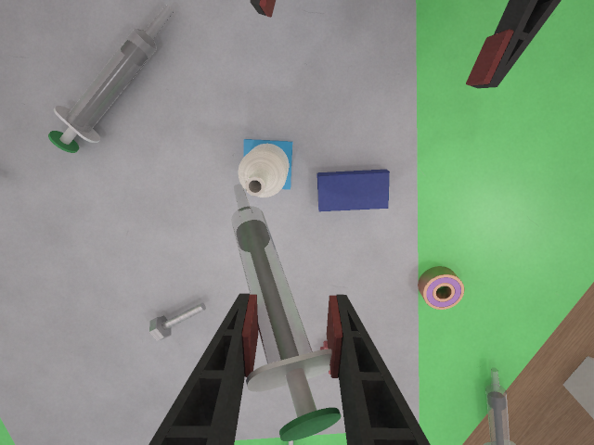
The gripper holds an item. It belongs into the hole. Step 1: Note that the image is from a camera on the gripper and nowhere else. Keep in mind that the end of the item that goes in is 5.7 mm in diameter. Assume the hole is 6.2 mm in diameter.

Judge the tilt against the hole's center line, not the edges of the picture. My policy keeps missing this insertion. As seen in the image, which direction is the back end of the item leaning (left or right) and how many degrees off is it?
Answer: Right, 19 degrees
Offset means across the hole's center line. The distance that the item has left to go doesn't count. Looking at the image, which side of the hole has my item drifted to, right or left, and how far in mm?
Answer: Left, 7.4 mm
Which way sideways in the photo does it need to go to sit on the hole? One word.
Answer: right
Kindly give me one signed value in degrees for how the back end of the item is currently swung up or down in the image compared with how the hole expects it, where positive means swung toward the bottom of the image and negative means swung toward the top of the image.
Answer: +24°
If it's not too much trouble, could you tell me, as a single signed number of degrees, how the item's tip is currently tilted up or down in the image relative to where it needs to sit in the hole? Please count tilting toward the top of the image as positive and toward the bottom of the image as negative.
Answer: +24°
